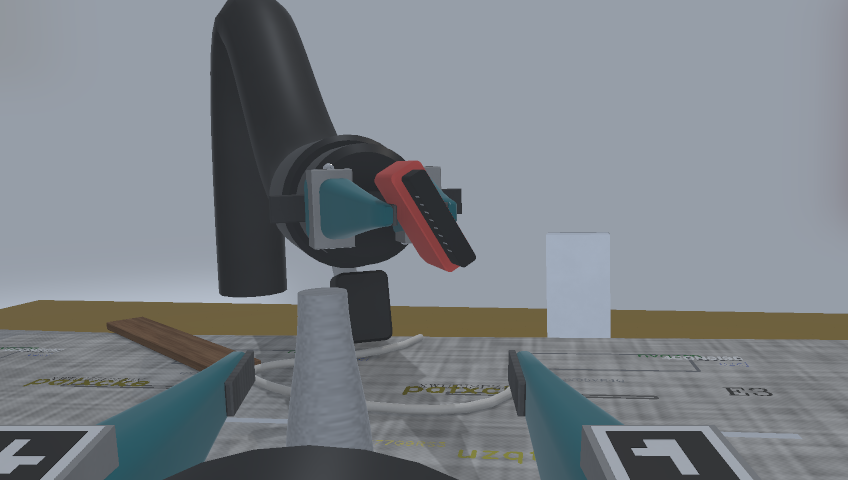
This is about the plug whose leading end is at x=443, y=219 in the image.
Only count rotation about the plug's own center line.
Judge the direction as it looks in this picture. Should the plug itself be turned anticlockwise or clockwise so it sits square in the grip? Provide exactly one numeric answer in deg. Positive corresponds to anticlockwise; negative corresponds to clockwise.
-30
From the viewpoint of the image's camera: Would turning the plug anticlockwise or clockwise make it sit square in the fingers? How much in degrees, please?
Clockwise, 30 degrees
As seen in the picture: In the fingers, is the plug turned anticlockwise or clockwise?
Anticlockwise
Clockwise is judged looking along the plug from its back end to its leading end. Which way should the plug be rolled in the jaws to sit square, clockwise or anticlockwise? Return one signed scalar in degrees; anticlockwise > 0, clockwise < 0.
30
